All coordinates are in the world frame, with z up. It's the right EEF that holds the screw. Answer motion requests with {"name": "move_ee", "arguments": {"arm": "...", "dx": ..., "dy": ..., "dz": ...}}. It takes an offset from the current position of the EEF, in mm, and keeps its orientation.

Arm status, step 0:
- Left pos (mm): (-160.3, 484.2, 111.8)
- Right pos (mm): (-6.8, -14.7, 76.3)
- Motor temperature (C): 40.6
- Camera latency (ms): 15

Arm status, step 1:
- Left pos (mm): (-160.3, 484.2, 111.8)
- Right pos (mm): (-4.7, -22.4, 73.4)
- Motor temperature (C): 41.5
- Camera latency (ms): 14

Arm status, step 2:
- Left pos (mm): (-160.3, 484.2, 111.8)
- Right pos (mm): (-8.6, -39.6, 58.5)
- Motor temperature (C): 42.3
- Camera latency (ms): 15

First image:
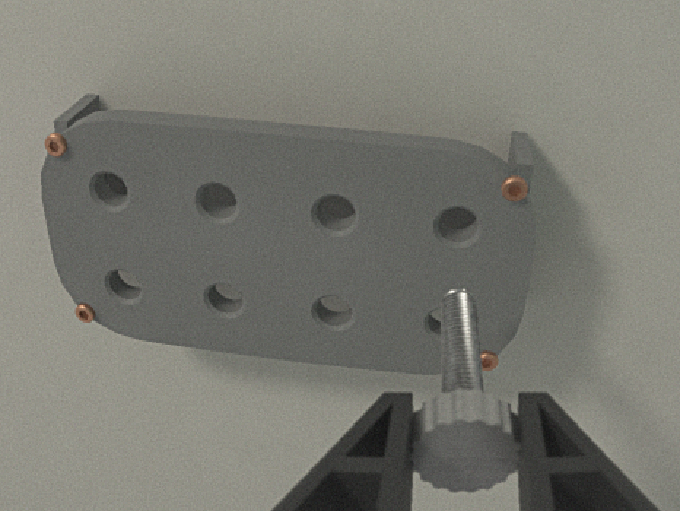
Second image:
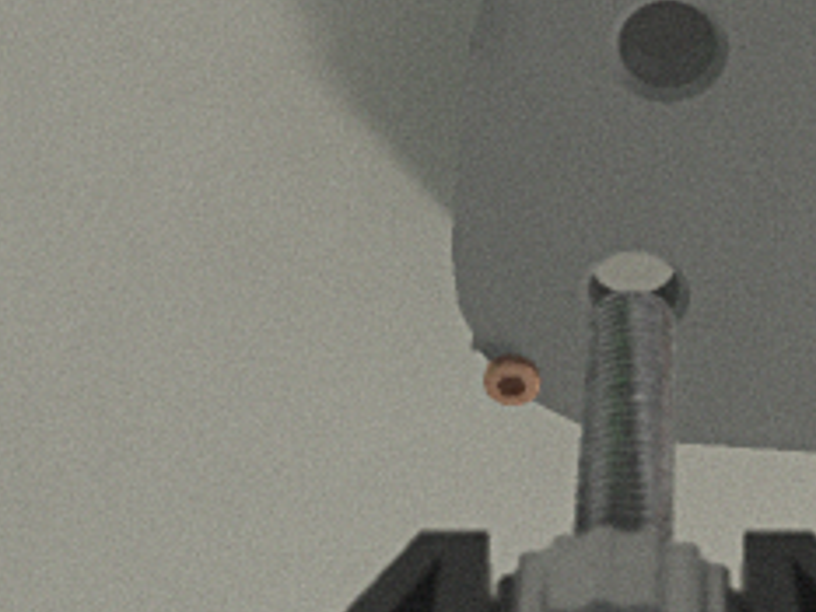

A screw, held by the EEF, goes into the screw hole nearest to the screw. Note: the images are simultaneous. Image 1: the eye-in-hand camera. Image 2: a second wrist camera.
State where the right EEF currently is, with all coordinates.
(-8.6, -39.6, 58.5)

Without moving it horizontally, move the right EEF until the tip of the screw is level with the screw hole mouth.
{"name": "move_ee", "arguments": {"arm": "right", "dx": 0.0, "dy": 0.0, "dz": -12.8}}
